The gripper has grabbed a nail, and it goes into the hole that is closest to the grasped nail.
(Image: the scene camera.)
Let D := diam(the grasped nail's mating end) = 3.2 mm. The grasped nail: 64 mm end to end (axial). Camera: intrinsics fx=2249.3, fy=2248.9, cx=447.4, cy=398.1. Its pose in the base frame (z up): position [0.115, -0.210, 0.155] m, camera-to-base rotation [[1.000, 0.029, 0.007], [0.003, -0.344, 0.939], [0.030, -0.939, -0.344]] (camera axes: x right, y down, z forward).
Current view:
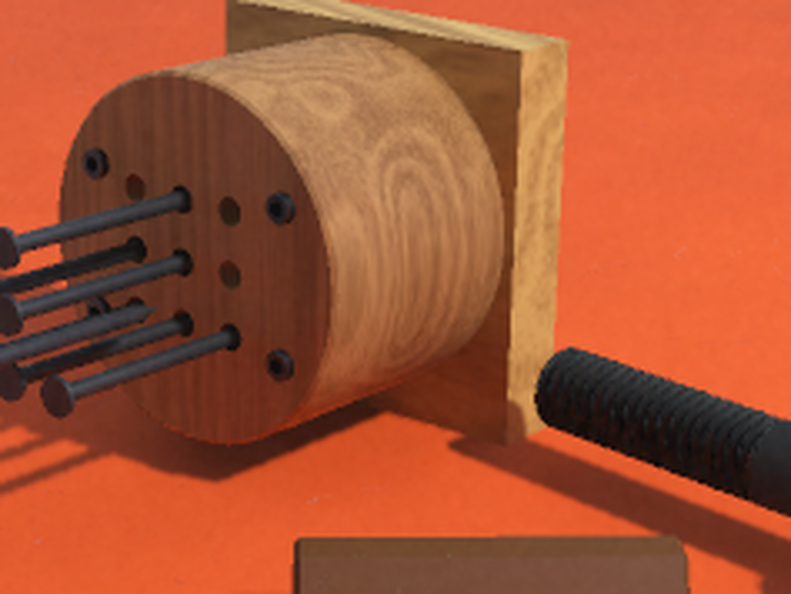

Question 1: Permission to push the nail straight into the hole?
No. Move the nail 0.2 cm up in the image and 0.3 cm towards the camera. Then guide it straight in.

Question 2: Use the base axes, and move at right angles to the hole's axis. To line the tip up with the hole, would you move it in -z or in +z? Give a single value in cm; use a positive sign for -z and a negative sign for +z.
-0.3

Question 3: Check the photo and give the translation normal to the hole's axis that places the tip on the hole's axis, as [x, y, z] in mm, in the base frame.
[1.9, -1.4, 2.8]
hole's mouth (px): (230,275)
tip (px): (155,308)
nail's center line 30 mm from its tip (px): (23,350)
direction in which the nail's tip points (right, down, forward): [0.61, -0.26, 0.75]
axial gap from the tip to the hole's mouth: 1.6 cm
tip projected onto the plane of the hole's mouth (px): (220,287)
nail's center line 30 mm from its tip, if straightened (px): (23,350)
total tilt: 0 degrees
